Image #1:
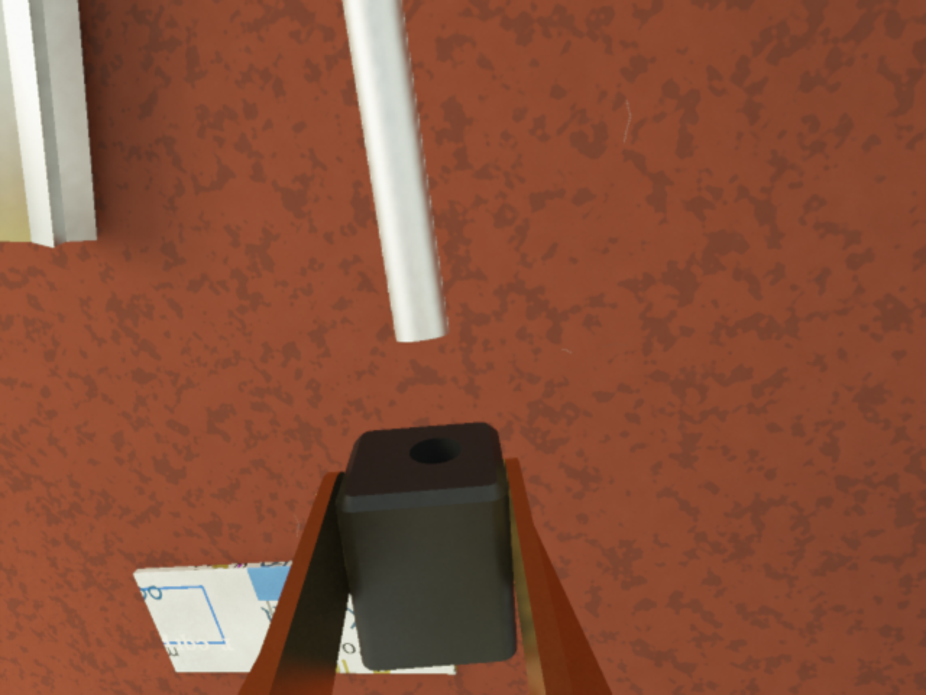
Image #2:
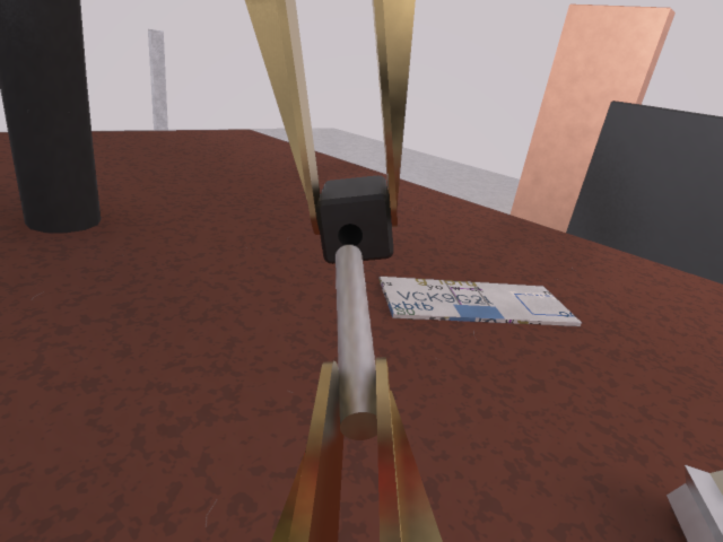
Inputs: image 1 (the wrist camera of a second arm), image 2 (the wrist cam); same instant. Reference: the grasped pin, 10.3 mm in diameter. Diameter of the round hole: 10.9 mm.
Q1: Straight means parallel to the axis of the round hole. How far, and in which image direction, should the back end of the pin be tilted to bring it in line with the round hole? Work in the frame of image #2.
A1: 5° to the left

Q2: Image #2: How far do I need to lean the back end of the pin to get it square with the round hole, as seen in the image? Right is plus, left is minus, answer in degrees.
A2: -5°

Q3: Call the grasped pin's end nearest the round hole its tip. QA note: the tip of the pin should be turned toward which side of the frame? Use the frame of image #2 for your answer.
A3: Right

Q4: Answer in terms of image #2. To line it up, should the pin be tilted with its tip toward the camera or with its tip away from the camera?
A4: Tilt it 8° with its tip away from the camera.

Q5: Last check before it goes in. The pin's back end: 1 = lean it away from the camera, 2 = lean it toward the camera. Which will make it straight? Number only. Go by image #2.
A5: 2
